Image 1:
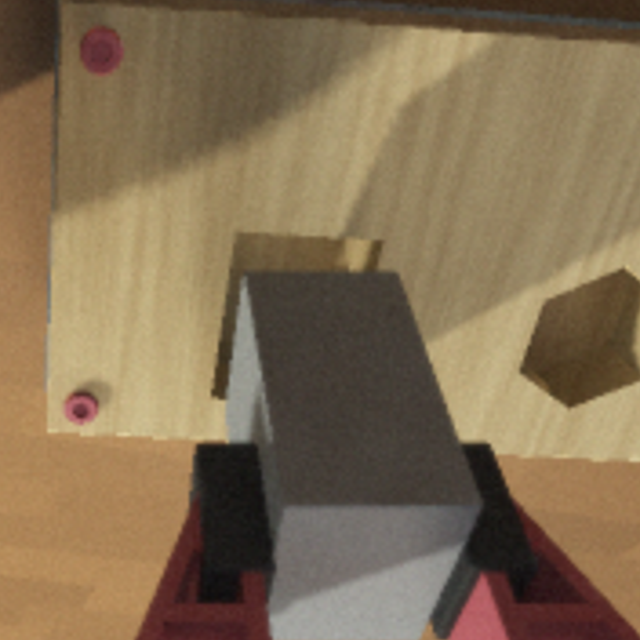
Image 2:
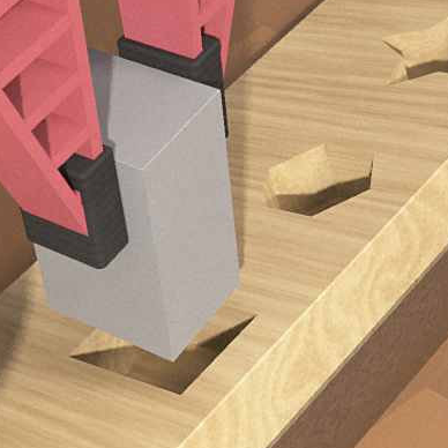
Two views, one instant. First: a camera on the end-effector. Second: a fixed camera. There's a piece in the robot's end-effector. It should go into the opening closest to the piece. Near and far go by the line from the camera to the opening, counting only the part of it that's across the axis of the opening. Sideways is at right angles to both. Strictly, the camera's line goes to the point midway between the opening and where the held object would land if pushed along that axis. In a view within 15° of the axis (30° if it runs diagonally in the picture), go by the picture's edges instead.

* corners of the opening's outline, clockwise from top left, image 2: [67, 356], [144, 282], [258, 314], [180, 395]
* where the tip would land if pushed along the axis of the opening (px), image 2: [159, 335]
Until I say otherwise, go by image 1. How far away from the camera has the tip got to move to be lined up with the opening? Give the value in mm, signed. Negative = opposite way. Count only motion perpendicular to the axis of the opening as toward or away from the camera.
0
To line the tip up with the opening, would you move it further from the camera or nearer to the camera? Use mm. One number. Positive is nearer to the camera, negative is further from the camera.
0
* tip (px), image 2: [144, 295]
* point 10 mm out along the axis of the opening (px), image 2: [144, 292]
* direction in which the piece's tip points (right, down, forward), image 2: [0.14, 0.68, 0.72]
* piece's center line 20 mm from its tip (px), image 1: [326, 443]
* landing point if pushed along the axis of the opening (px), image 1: [293, 321]
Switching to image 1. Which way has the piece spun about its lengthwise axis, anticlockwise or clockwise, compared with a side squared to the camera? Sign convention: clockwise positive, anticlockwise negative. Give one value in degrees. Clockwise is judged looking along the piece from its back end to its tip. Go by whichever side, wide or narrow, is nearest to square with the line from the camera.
+19
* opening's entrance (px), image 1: [292, 323]
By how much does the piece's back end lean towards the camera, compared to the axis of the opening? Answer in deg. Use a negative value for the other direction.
-12
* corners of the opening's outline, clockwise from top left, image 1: [235, 231], [383, 240], [343, 405], [210, 398]
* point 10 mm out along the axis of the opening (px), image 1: [305, 352]
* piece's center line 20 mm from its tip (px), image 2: [129, 211]
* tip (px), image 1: [304, 346]
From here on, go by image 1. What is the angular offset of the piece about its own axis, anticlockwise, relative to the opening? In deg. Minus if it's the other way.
+4
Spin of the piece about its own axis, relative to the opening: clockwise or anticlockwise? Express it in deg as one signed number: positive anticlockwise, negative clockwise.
+4
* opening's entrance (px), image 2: [161, 335]
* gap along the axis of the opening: 9 mm
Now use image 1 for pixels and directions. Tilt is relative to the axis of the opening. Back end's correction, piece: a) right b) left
a
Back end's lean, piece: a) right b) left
b
